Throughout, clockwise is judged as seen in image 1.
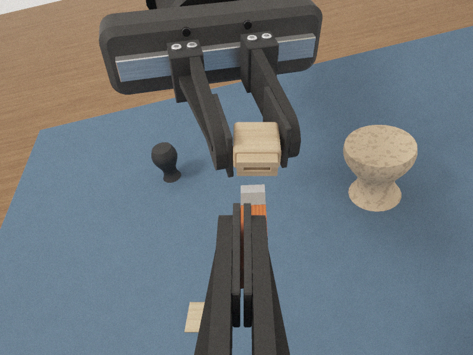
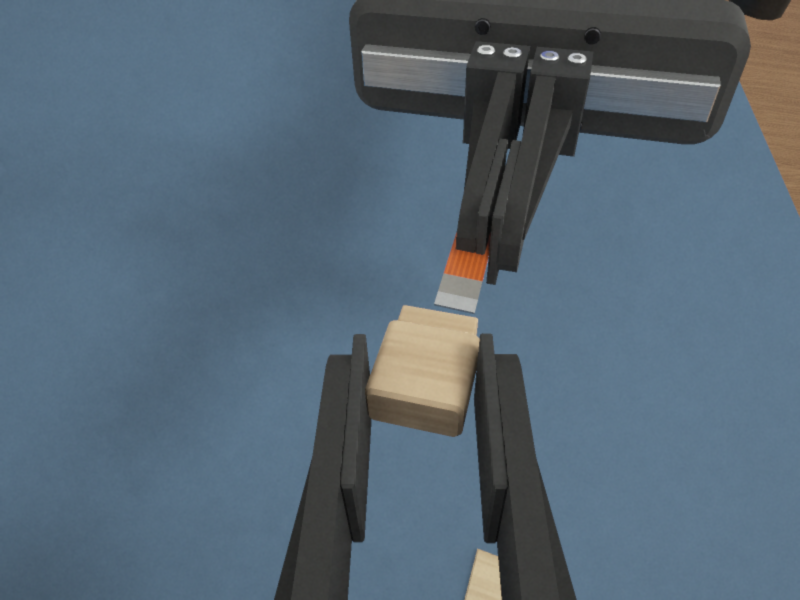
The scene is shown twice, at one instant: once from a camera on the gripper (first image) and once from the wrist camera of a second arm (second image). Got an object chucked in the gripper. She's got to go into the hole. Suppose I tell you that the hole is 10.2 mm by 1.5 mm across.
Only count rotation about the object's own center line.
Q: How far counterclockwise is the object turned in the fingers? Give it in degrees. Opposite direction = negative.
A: 4

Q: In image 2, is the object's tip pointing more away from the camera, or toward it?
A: Toward

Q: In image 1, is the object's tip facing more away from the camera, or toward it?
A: Away
